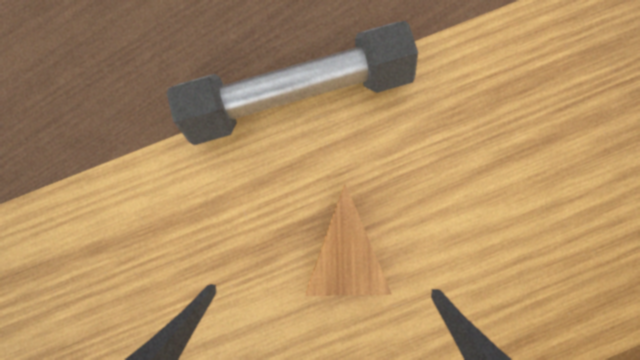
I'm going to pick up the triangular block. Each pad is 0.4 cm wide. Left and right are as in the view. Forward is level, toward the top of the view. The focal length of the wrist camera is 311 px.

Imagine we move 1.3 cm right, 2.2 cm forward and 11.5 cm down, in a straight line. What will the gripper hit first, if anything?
The table
